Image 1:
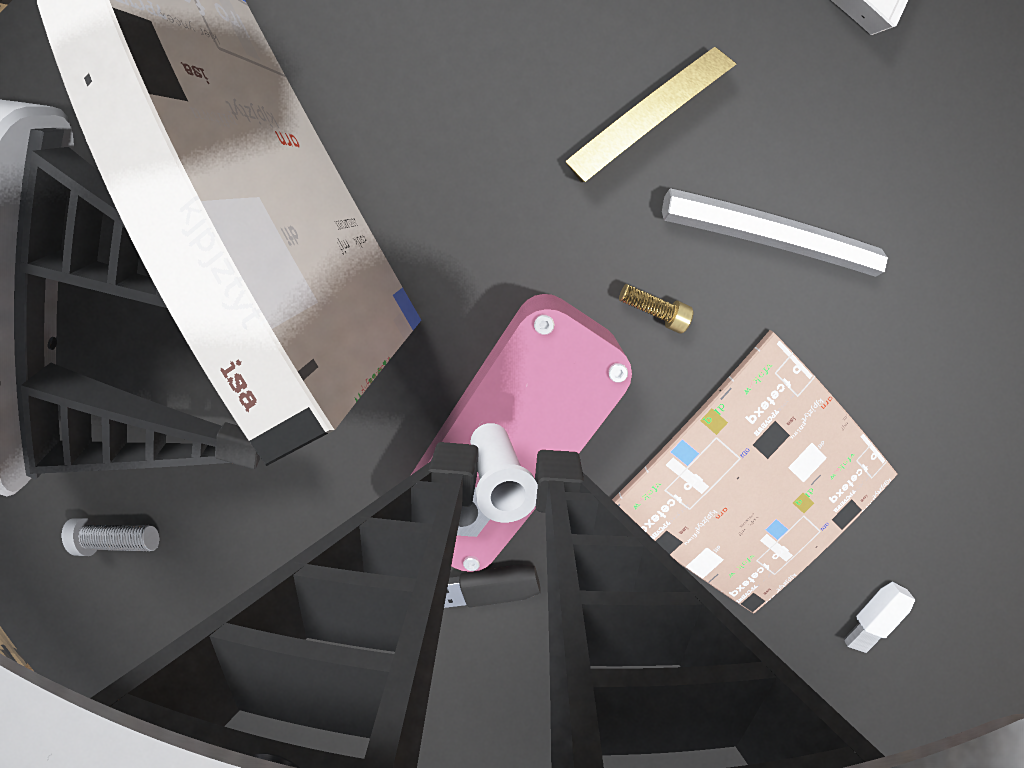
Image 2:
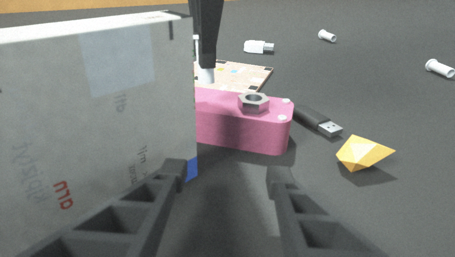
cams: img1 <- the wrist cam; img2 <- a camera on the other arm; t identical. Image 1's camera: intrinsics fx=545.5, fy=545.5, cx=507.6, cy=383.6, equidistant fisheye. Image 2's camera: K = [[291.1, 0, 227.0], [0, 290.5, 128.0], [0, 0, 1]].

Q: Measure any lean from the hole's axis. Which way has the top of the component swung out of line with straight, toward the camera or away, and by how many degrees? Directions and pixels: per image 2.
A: Away from the camera, 11.0°
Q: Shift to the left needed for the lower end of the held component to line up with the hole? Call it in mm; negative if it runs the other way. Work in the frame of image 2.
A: -29.7
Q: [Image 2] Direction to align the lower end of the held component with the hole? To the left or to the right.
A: Right
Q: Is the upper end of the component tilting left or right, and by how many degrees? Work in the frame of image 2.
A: Left, 3.9 degrees
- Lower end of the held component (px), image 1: [489, 440]
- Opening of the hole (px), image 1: [460, 511]
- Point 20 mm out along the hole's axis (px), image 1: [452, 551]
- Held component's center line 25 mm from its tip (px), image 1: [505, 488]
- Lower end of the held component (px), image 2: [206, 82]
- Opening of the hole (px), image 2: [253, 97]
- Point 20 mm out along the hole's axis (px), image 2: [256, 67]
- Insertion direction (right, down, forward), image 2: [-0.03, 0.86, 0.51]
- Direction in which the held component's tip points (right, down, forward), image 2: [0.04, 0.94, 0.34]
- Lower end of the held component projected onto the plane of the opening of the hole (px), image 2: [206, 95]
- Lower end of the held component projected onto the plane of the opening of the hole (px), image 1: [491, 427]
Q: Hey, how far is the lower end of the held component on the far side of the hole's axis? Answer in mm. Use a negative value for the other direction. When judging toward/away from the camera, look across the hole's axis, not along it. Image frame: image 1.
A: -29.3
